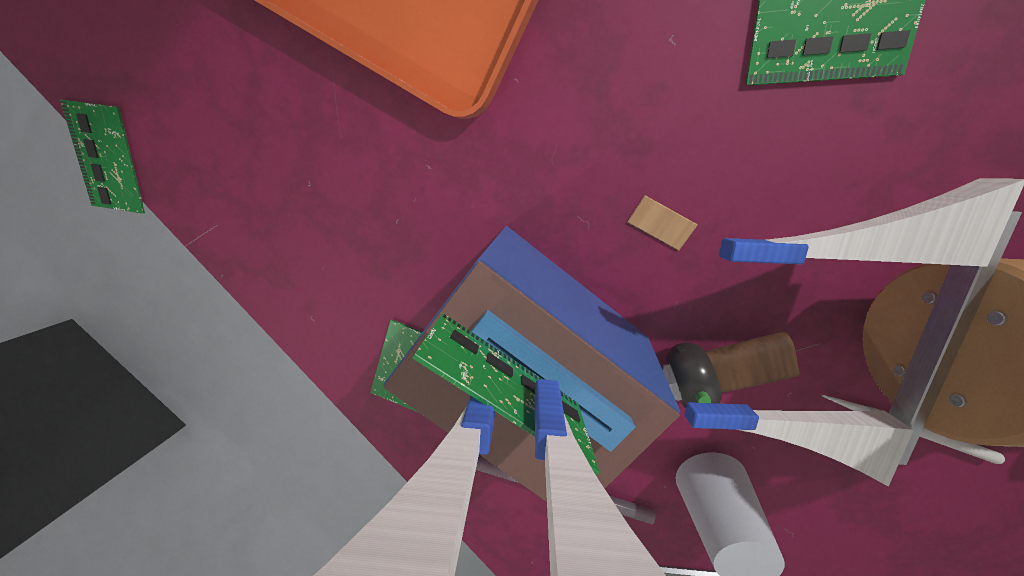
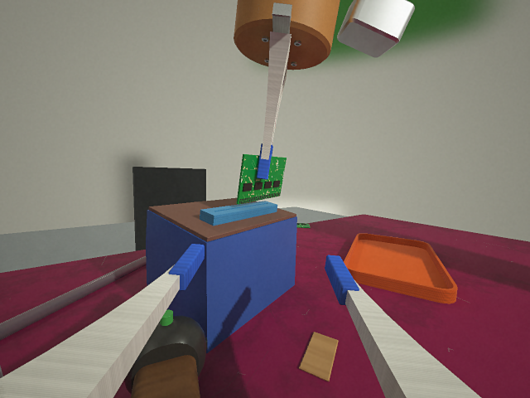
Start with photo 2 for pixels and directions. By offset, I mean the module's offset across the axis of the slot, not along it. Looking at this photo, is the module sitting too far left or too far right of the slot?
It's sitting too far right.
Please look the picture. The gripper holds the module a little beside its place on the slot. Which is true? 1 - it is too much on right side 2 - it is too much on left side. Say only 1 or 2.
1
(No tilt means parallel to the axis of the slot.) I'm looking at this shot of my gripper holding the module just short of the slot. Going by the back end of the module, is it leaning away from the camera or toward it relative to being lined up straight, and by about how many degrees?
Toward the camera, 2°
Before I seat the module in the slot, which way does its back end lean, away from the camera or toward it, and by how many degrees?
Toward the camera, by 2 degrees.
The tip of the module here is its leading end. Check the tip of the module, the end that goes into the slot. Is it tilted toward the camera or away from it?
Away from it
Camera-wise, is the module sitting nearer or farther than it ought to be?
farther
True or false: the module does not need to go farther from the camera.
True
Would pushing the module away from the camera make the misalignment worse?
Yes
